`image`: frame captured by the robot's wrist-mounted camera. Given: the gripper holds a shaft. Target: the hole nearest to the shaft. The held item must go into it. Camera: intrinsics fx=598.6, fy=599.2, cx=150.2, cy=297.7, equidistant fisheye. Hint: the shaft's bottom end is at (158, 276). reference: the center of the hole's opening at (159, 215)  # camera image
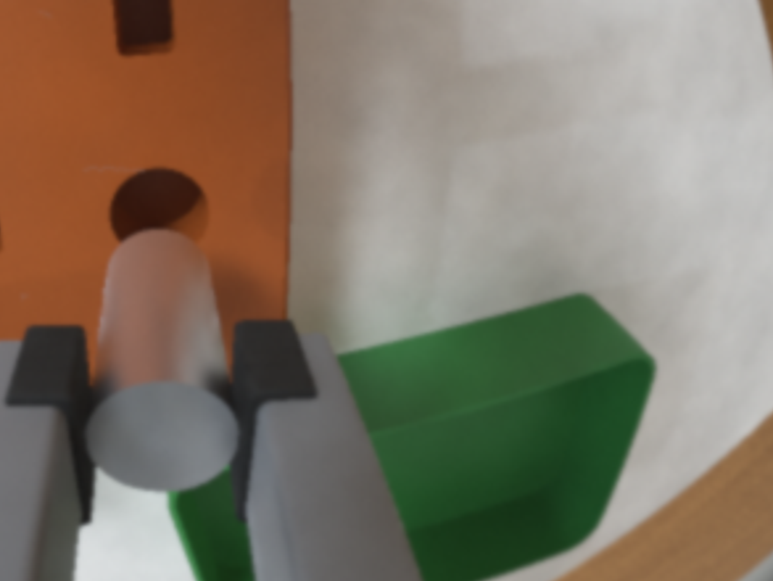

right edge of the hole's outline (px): (209, 214)
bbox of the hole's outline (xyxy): [109, 167, 209, 260]
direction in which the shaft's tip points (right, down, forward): [0.00, -0.50, 0.87]
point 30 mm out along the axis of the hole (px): (161, 280)
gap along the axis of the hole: 19.8 mm
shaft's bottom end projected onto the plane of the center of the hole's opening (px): (157, 235)
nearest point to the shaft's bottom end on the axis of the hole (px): (160, 254)
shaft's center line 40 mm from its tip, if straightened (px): (161, 412)

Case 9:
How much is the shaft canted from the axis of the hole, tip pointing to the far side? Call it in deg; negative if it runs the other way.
1

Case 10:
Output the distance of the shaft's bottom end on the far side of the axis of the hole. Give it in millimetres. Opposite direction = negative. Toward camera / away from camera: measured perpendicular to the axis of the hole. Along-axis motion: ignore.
4.8

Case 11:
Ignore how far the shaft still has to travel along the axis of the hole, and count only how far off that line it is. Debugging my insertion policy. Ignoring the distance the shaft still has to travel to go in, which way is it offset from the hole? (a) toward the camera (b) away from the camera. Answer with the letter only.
b
